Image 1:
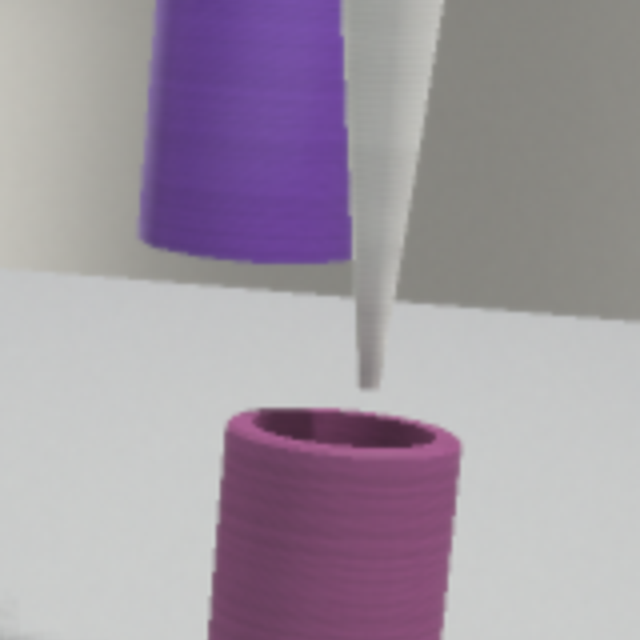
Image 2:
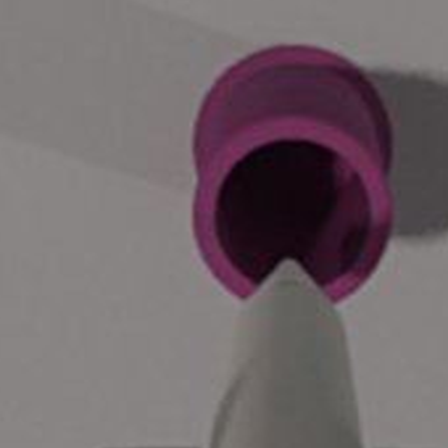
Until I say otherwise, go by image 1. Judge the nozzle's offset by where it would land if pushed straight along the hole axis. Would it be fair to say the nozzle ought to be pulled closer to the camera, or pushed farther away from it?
pulled
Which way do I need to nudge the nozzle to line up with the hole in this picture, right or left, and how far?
Left, 1.8 mm
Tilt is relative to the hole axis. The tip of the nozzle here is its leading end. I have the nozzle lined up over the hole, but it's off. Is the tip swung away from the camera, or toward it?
Away from the camera.
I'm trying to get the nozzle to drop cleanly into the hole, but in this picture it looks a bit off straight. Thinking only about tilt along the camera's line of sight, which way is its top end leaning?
Toward the camera
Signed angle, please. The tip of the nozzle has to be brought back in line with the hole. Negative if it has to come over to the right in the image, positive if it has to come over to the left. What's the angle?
2°
